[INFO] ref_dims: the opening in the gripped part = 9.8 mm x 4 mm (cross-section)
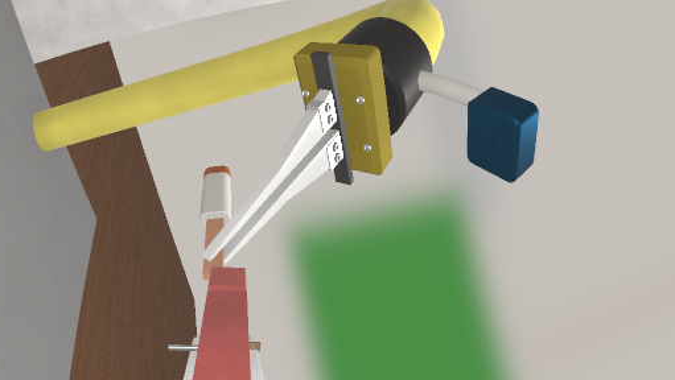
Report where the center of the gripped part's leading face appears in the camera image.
(228, 277)

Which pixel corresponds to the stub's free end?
(213, 276)

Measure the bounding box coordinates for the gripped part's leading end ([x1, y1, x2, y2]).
[211, 266, 245, 287]

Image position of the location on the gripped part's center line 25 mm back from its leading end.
(226, 299)

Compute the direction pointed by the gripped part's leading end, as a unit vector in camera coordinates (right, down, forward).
[0.04, -0.24, 0.97]

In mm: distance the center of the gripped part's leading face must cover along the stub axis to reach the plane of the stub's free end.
3.7 mm

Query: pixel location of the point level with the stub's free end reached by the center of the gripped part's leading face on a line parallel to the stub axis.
(228, 272)

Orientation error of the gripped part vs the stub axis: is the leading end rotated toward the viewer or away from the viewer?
away

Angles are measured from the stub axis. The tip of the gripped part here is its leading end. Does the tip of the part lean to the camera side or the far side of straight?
It leans to the far side, by 15°.

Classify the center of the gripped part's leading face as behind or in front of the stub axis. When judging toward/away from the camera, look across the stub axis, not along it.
in front

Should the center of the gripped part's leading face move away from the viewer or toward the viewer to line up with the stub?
away

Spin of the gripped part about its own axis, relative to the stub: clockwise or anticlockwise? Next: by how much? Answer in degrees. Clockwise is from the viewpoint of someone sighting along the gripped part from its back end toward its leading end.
clockwise, 7°

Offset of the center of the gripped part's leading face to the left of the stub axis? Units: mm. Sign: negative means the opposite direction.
-6.7

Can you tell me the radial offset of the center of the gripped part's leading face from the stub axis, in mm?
7.1 mm
